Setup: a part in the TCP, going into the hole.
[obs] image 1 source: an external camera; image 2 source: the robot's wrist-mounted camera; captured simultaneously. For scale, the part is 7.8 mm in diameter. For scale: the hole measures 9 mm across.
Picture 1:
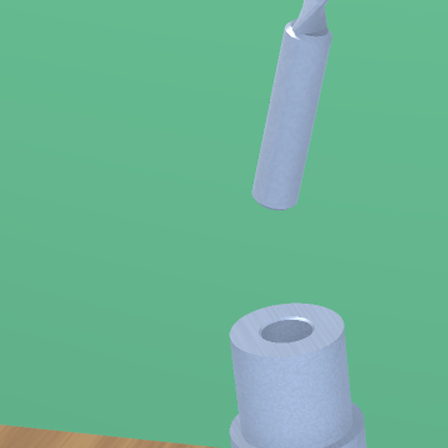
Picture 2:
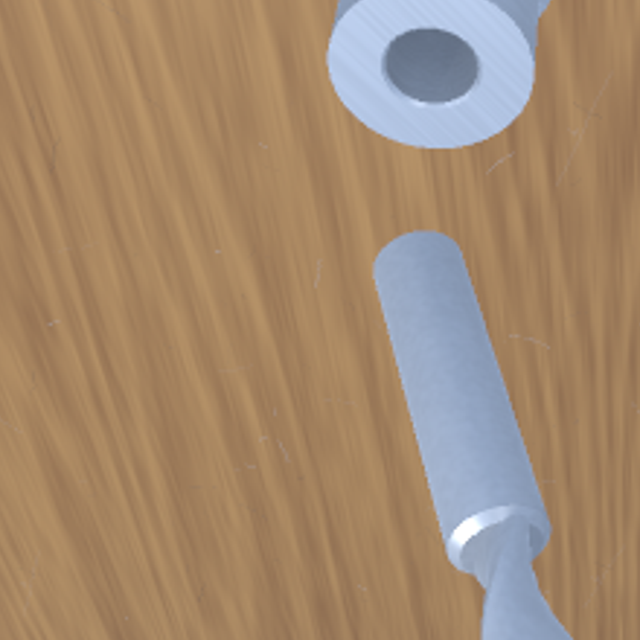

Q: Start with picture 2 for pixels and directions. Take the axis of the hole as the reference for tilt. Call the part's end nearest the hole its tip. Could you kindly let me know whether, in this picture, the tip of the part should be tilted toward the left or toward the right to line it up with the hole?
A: The tip should be tilted toward the right.

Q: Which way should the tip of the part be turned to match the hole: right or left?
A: Right
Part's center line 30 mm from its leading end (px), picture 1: [306, 42]
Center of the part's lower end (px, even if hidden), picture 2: [416, 259]
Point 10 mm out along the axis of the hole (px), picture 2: [422, 134]

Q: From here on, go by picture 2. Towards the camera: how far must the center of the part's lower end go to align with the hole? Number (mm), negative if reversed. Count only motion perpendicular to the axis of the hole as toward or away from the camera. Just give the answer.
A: 1.3

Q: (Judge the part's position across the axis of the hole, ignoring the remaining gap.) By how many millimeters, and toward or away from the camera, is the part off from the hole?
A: 1.3 mm away from the camera.
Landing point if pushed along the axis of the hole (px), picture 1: [287, 333]
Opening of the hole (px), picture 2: [431, 69]
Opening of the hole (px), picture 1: [286, 329]
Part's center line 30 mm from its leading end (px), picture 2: [493, 521]
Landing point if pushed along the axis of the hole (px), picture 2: [440, 81]
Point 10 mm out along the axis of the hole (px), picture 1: [281, 278]
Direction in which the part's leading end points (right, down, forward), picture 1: [-0.21, 0.82, 0.53]
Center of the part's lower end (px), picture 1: [273, 200]

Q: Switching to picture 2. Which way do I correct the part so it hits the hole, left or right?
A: left

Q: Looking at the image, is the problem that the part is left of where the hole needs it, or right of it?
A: It's right of it.

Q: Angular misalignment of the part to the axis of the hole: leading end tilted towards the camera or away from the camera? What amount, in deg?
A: Away, 4.2°

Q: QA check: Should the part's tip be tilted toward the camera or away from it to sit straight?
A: The tip should be tilted 4.2° toward the camera.
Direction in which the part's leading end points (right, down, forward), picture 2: [-0.28, -0.66, 0.69]

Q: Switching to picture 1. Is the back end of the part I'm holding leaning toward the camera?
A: Yes.
